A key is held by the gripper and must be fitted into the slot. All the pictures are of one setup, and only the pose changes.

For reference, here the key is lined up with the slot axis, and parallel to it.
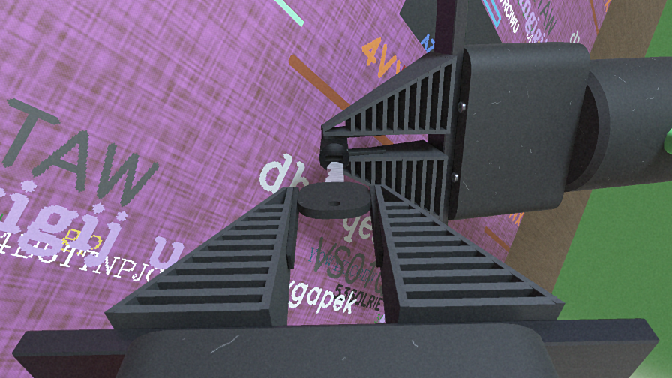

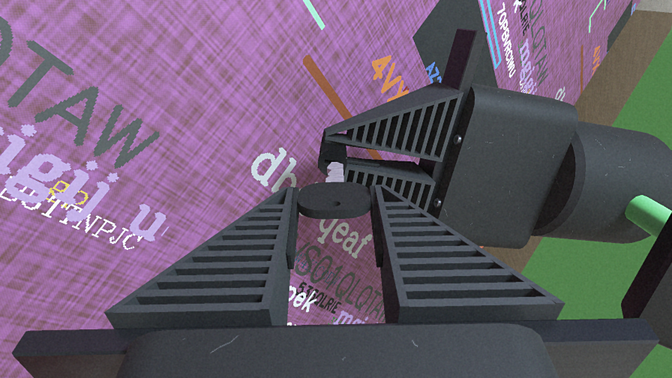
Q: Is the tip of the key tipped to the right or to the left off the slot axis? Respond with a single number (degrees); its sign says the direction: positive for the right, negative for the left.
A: 0

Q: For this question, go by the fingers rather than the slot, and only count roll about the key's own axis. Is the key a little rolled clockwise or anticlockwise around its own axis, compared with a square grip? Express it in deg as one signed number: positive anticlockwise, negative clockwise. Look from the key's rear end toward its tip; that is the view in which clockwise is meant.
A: 0

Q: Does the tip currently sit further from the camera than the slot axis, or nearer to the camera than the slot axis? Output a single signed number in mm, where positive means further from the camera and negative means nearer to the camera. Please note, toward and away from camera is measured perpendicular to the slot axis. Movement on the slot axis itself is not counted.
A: -4.3

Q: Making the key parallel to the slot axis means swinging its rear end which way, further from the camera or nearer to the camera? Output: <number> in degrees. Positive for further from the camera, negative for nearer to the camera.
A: 0
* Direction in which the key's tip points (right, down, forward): [-0.01, -0.38, 0.92]
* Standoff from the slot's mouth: 14.2 mm

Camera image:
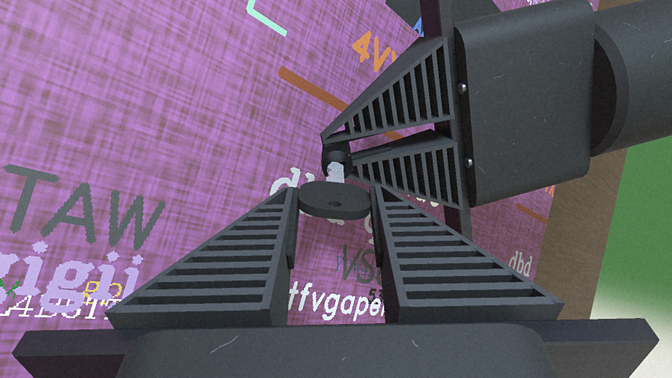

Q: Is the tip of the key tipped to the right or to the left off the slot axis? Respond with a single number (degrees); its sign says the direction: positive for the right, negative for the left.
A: 0

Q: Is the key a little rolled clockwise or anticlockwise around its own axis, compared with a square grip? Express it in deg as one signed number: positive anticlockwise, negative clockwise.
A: -7

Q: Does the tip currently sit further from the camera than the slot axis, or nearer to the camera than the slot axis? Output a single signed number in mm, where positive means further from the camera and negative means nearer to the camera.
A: -0.8

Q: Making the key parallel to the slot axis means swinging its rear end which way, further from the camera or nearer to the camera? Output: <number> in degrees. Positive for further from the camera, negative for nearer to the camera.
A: 0
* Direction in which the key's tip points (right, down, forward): [-0.01, -0.38, 0.92]
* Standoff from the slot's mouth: 0.5 mm

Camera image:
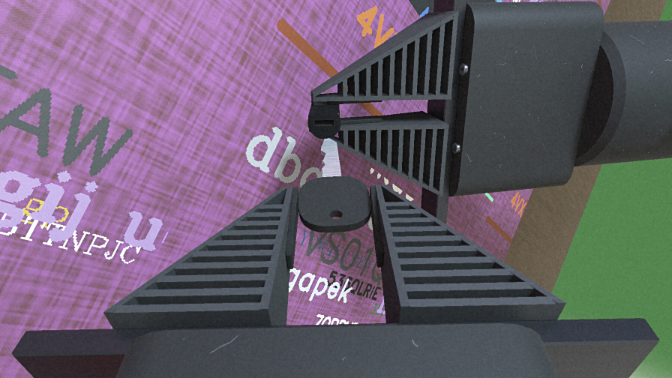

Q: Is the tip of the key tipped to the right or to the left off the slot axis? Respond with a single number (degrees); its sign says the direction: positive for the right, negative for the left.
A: -4

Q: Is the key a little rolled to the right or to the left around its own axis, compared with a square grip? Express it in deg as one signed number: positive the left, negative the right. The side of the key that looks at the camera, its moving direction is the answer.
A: -1

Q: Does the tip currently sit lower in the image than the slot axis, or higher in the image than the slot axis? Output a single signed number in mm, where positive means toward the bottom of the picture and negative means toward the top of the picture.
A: 6.9

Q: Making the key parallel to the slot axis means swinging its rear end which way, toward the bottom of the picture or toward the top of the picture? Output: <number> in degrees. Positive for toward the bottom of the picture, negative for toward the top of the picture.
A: -20
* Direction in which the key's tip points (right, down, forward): [-0.08, -0.67, 0.74]

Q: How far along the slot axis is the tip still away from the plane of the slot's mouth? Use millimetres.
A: Unclear when looking along the axis: roughly 0 to 5 mm. A look from the side would settle it.

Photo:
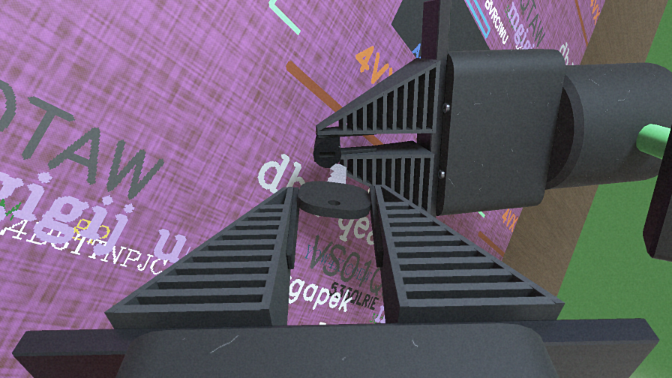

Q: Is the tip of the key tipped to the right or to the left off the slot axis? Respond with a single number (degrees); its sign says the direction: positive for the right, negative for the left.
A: 2

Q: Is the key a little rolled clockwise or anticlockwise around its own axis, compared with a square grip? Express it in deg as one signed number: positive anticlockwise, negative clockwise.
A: -8

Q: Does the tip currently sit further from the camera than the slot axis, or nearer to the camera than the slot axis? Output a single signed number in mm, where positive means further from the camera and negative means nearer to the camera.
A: -1.0

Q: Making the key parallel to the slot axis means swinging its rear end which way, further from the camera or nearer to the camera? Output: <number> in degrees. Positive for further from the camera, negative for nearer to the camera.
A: 0
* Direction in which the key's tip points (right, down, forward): [0.03, -0.36, 0.93]
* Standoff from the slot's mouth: 21.4 mm

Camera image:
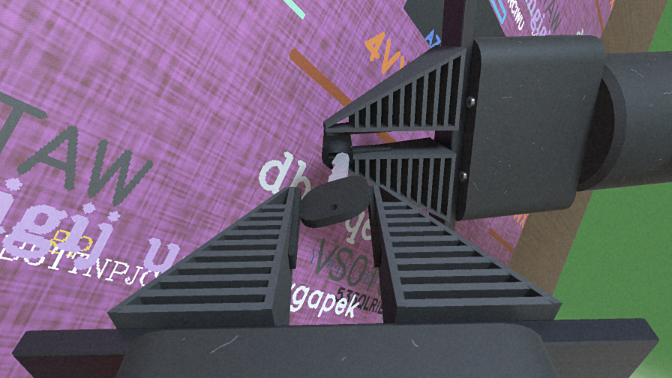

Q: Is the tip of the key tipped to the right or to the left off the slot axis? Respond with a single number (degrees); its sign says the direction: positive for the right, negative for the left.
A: 4

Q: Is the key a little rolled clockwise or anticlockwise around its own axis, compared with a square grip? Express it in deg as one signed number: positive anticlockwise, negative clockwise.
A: 19

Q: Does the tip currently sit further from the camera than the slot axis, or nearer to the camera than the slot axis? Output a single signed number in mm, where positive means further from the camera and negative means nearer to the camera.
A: -0.1

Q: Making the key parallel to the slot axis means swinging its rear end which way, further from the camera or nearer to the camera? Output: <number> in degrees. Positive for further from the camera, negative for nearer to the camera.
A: -7
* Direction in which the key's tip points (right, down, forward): [0.06, -0.49, 0.87]
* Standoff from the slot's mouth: 0.7 mm

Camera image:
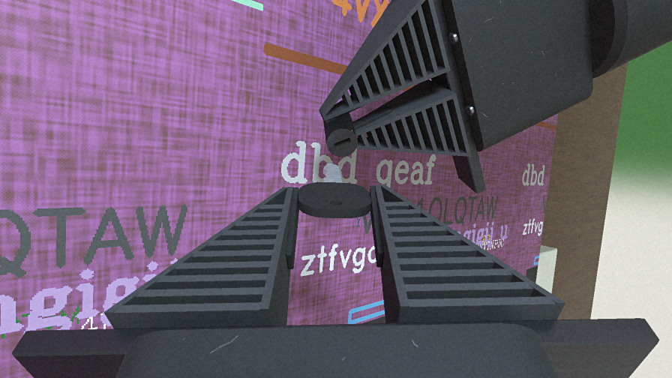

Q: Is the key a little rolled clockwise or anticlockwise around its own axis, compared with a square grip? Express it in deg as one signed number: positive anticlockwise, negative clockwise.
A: -4

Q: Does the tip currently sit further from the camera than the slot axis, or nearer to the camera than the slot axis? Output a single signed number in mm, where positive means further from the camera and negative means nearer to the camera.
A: 5.7

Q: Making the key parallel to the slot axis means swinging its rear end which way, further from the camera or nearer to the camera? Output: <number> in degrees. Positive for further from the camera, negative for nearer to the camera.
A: 10
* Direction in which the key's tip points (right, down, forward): [-0.06, -0.37, 0.93]
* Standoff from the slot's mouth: 7.4 mm

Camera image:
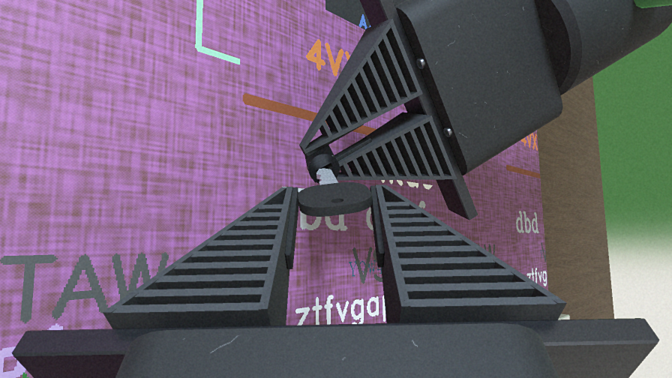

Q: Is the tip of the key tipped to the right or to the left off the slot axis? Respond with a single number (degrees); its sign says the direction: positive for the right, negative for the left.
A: -2

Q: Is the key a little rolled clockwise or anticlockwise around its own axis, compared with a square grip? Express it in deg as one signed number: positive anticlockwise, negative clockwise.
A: 3

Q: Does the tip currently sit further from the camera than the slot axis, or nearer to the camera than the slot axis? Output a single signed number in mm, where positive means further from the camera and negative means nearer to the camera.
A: 0.0

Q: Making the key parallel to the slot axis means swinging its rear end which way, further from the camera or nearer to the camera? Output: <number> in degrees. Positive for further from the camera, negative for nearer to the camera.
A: 1
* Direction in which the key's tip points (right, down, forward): [-0.15, -0.30, 0.94]
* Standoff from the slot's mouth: 1.0 mm
